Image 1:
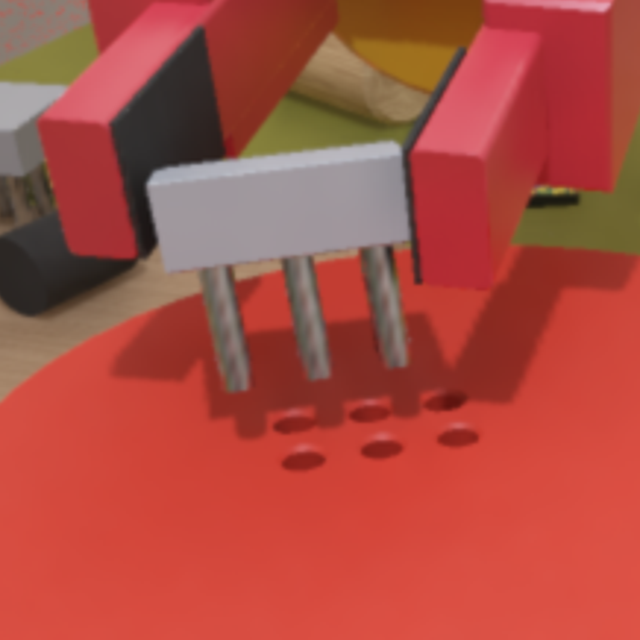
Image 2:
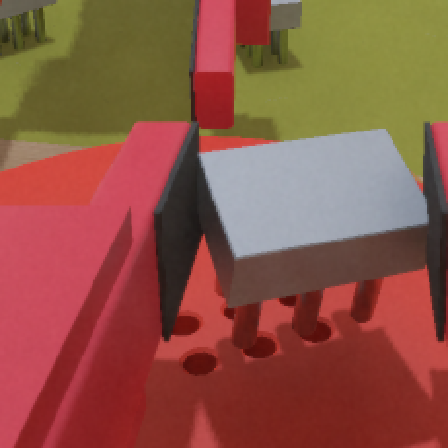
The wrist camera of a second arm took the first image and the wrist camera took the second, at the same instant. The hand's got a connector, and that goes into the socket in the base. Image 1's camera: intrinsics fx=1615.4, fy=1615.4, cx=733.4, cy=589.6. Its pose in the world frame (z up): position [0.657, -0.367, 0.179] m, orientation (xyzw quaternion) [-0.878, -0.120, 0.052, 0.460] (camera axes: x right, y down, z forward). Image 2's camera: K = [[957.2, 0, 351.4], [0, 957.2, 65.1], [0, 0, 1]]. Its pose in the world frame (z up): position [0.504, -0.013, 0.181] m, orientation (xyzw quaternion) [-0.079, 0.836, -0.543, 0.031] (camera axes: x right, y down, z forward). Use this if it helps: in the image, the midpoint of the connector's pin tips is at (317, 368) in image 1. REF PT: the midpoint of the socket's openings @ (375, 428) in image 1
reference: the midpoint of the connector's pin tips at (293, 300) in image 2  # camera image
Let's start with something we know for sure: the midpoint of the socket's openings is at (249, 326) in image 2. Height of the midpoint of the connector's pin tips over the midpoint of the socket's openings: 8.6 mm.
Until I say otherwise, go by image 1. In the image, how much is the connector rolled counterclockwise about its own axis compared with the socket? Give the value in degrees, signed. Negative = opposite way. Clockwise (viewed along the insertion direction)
-2.4

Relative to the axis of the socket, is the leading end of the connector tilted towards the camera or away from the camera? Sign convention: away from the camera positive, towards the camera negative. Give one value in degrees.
-15.3

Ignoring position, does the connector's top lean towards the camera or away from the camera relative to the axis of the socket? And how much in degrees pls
away, 15.3 degrees

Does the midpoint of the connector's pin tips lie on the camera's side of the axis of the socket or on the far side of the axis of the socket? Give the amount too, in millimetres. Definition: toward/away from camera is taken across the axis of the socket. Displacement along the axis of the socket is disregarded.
far side, 6 mm

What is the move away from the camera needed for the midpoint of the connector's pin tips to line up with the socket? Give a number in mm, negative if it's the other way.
-6

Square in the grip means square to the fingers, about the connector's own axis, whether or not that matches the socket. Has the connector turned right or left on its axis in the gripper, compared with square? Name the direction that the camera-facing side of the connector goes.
right
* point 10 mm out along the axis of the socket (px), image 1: (368, 371)
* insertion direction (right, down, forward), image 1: [-0.02, 0.82, 0.57]
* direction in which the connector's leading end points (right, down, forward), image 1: [0.09, 0.93, 0.35]
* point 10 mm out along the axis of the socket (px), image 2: (248, 285)
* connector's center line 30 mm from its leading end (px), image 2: (315, 194)
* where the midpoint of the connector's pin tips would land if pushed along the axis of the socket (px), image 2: (293, 335)
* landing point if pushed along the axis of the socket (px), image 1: (324, 416)

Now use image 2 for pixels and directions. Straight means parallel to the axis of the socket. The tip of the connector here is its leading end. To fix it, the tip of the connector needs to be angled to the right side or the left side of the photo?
It needs to be angled to the right side.

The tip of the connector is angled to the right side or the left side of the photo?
It is angled to the left side.
